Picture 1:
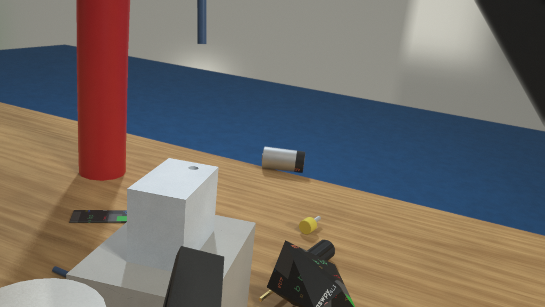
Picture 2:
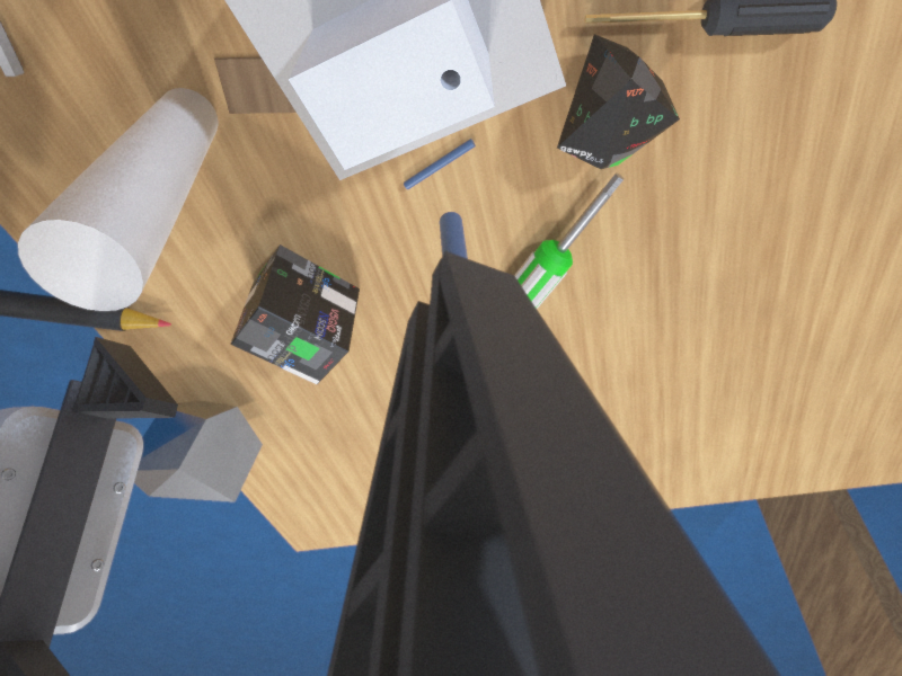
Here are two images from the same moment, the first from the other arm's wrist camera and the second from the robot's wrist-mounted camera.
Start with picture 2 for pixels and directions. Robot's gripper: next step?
Swing the held cylinder's back end 3.1° left and 7.9° farther from the camera, pivoting on its tip. Move the held cylinder 1 mm closer to the camera. Then push it straight in.
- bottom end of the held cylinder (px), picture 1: [201, 44]
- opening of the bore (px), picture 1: [193, 168]
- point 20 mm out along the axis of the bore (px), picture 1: [195, 132]
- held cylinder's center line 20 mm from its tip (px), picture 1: [201, 2]
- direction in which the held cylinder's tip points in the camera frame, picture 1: [-0.03, 0.98, 0.20]
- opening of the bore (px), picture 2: [450, 80]
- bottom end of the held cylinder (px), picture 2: [450, 222]
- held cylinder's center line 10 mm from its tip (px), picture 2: [453, 247]
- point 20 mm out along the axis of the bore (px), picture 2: [450, 112]
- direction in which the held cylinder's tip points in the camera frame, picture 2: [-0.05, -0.60, 0.80]
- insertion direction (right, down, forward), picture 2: [0.00, -0.70, 0.71]
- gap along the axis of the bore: 66 mm
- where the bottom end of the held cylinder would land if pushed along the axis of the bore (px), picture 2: [451, 82]
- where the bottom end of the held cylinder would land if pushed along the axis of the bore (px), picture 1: [194, 168]
